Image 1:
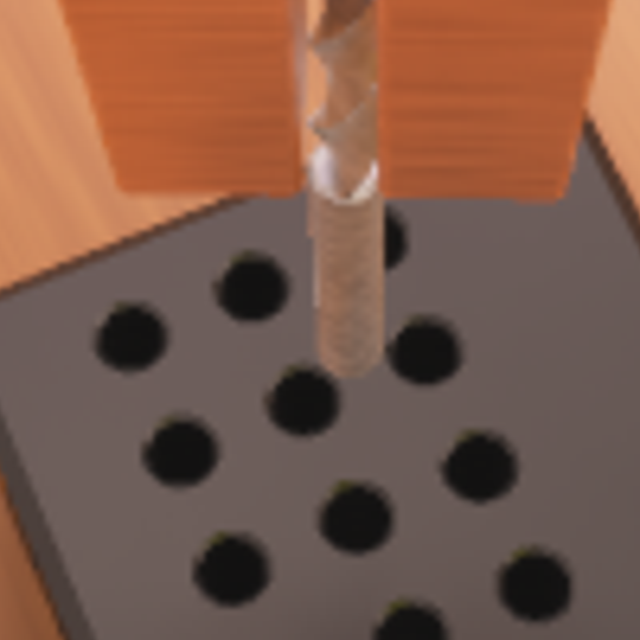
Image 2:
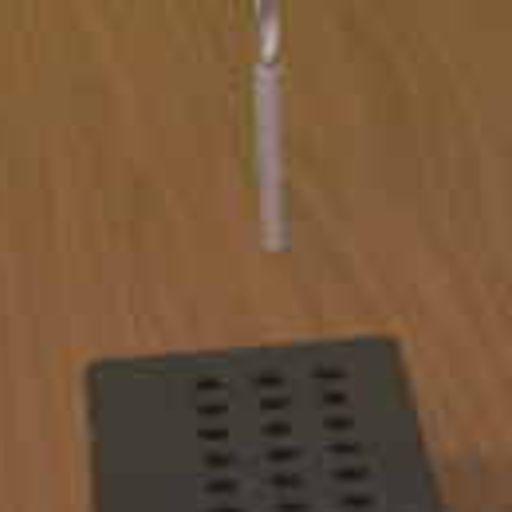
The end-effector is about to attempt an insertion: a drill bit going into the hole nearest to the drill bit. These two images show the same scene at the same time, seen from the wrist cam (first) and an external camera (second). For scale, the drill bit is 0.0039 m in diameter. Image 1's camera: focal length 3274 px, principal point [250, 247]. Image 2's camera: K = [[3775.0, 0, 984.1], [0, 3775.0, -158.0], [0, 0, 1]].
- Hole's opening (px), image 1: [356, 517]
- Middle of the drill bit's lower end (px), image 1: [350, 349]
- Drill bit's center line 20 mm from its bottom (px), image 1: [347, 222]
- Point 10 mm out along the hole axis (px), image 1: [355, 472]
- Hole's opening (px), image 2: [283, 452]
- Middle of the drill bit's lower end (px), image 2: [275, 247]
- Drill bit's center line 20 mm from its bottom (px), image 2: [269, 118]
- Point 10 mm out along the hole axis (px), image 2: [281, 390]
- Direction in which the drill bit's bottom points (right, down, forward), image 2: [-0.01, 0.96, 0.27]
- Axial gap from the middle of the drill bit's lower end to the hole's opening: 33 mm
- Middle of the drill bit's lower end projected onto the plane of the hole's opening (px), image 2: [283, 452]
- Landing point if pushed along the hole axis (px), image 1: [354, 513]
